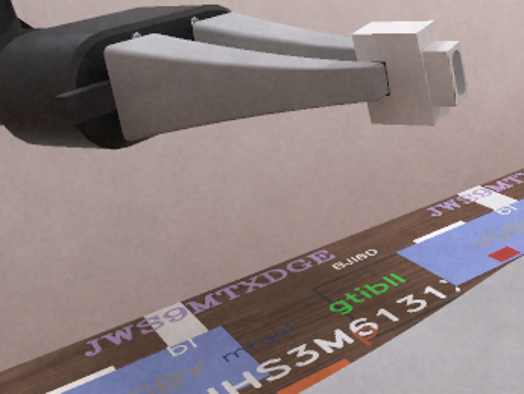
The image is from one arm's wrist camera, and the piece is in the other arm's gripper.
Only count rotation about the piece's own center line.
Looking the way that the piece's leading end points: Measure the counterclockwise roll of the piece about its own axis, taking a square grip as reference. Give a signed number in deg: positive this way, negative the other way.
-7
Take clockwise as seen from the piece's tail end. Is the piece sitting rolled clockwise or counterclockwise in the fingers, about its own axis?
clockwise
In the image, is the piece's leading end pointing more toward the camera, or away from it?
toward
